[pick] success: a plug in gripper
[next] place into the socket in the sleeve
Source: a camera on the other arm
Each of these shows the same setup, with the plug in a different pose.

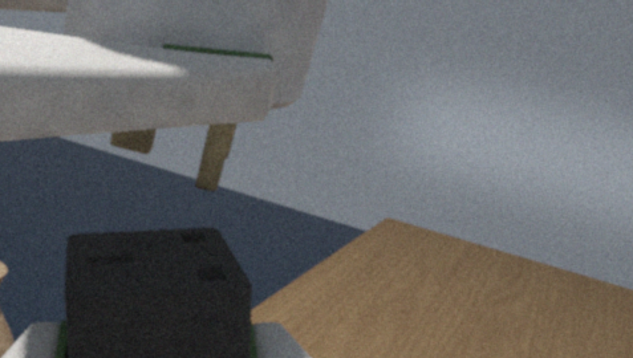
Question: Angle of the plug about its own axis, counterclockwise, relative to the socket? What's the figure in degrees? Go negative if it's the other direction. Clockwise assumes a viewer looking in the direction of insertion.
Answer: -15

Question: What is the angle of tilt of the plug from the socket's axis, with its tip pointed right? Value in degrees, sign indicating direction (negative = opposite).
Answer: -12

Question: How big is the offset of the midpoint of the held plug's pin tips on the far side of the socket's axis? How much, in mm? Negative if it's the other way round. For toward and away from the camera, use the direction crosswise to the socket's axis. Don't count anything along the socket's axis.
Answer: 19.0
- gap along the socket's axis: 14.6 mm

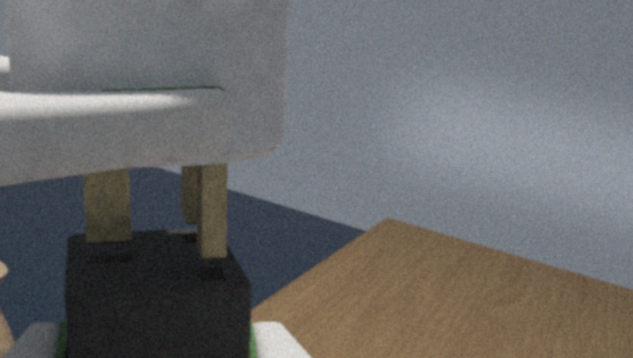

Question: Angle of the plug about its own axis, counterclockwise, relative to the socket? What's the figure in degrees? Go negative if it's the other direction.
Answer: 0

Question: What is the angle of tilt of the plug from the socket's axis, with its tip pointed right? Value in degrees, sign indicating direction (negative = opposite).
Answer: 0

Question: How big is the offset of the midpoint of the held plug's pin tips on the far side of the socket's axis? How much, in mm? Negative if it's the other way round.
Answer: 0.0
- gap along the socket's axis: 3.5 mm

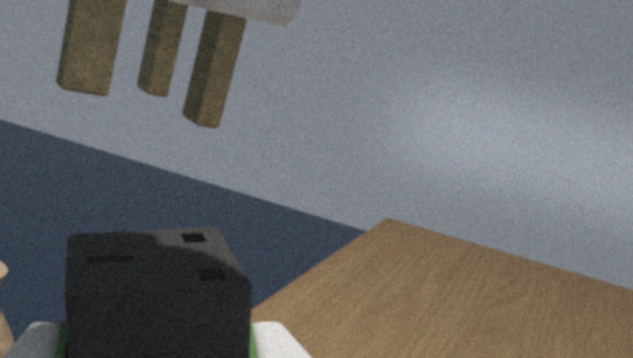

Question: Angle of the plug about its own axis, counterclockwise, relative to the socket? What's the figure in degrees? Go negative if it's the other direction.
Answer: 17

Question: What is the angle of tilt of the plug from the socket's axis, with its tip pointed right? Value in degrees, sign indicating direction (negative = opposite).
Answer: -14

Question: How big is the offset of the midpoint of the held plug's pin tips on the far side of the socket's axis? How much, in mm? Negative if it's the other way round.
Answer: -0.4
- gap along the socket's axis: 28.4 mm

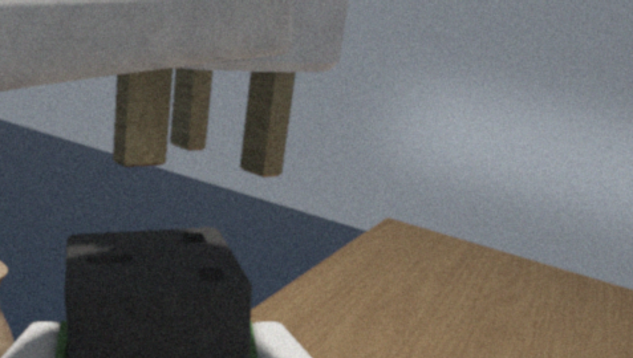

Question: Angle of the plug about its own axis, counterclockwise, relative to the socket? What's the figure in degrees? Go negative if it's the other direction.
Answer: 26

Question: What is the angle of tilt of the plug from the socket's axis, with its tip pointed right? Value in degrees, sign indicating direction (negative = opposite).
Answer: -5

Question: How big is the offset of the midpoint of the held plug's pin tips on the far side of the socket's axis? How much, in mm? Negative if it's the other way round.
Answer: -2.6
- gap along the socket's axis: 17.8 mm
